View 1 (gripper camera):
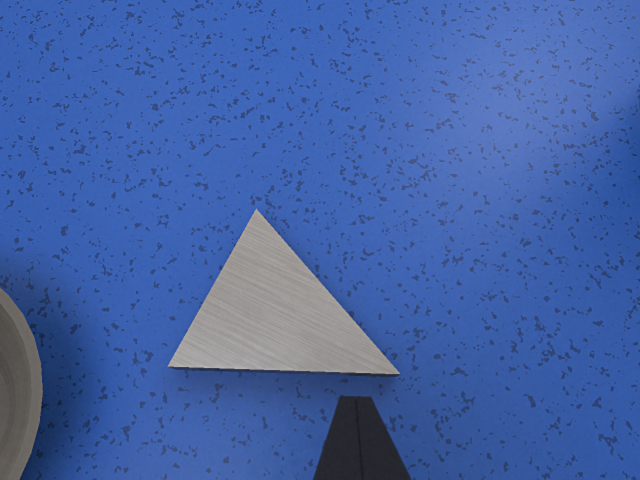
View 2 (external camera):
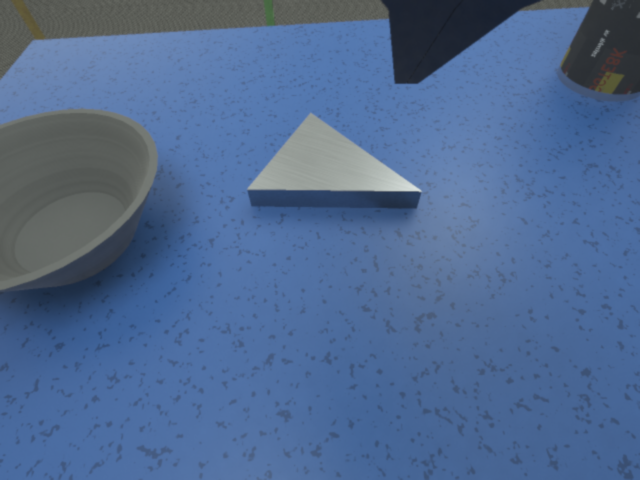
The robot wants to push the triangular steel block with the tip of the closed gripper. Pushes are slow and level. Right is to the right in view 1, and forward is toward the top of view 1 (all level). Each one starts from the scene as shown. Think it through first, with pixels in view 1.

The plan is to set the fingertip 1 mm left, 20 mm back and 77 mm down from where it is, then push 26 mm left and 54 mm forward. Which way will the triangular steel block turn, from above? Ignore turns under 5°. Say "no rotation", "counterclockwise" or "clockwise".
Center of mass: (275, 316)
Path: (340, 478) to (269, 324)
Looking along the push, its line passes 3 mm left of the center of mass.
That leaves almost no lever to turn it.
Answer: no rotation

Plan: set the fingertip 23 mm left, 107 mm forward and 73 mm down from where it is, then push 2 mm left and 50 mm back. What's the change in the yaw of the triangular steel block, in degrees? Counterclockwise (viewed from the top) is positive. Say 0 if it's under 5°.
Center of mass: (275, 316)
Path: (283, 151) to (276, 265)
The line of the push goes through the center of mass.
The fingertip meets that side 48° from head-on, so it slides along it, and the force ends up right of the center of mass.
That turns it counterclockwise.
Answer: 22

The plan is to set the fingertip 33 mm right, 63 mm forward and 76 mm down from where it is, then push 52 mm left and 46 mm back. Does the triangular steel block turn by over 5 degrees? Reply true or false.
Center of mass: (275, 316)
Path: (423, 252) to (289, 370)
Looking along the push, its line passes 19 mm left of the center of mass.
Pushing on the left turns it clockwise.
Answer: true

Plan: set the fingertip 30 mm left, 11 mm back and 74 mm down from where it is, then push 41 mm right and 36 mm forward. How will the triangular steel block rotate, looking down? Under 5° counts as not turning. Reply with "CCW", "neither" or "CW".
Center of mass: (275, 316)
Path: (256, 449) to (370, 345)
Looking along the push, its line passes 32 mm right of the center of mass.
Pushing on the right turns it counterclockwise.
Answer: CCW
